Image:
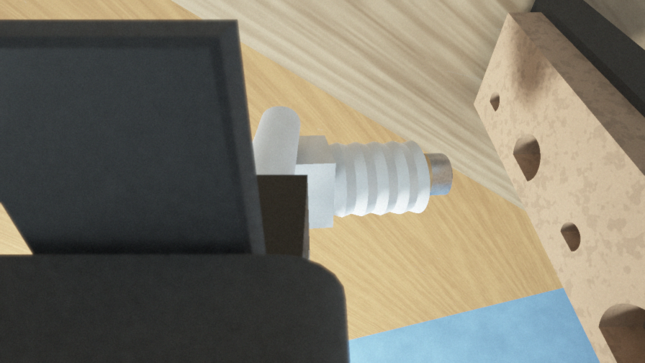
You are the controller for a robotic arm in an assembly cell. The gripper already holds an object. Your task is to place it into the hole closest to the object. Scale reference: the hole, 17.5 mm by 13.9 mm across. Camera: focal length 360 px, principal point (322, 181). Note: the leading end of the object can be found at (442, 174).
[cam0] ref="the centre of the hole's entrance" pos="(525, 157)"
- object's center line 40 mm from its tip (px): (338, 178)
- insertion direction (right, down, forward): [1.00, -0.01, 0.01]
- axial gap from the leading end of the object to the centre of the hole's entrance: 27.6 mm
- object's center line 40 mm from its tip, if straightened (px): (337, 175)
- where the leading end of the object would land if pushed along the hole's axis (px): (514, 174)

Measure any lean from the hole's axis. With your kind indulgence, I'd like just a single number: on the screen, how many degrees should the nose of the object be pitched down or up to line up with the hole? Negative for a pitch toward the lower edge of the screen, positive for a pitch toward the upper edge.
-2°

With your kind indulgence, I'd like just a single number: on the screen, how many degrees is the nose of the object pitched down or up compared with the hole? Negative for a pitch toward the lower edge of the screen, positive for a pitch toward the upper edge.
+2°

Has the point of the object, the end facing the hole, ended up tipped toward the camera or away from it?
Away from it

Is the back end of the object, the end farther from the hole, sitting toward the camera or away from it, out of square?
Toward the camera

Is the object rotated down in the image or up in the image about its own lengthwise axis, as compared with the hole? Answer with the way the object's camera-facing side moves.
up

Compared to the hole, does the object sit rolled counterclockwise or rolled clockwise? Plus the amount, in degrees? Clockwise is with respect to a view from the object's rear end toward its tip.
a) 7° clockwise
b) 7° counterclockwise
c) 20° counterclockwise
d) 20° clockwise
c

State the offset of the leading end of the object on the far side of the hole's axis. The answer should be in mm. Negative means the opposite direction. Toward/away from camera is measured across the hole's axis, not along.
7.1

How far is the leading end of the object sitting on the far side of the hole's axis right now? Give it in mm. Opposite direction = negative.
7.1
